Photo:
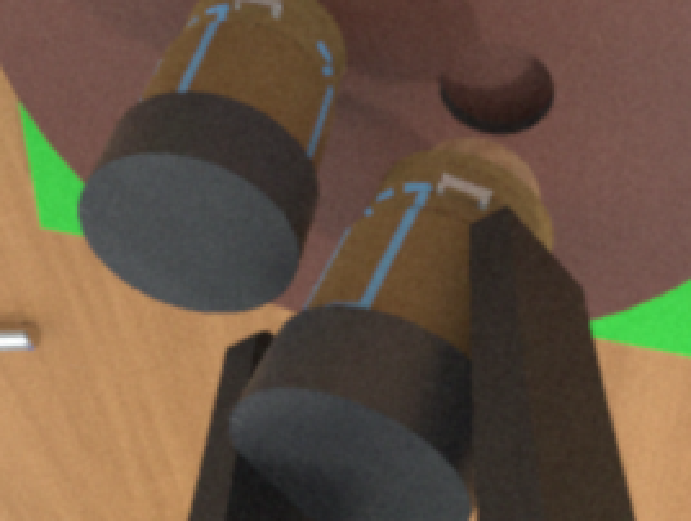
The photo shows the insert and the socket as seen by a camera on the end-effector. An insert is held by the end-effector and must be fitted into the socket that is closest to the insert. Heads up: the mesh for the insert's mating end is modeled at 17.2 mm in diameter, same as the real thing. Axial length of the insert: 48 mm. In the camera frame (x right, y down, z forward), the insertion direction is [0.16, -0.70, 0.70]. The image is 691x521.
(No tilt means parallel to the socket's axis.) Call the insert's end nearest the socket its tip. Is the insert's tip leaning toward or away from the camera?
It's leaning toward the camera.

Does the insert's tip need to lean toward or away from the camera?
It needs to lean away from the camera.

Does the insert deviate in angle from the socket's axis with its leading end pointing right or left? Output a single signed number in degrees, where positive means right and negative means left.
11

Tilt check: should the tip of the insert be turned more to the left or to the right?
left

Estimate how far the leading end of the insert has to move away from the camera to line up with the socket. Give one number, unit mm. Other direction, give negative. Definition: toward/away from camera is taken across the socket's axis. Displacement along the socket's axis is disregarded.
0.0

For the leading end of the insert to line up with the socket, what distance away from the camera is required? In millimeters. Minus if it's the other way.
0.0
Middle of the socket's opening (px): x=496, y=90
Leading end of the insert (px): x=481, y=183
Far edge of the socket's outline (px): x=489, y=134
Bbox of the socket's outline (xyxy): [439, 43, 554, 134]
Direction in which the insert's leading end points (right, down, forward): [0.35, -0.68, 0.65]
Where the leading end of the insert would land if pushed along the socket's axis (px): x=496, y=90
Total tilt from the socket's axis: 11°
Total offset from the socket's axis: 0.0 mm
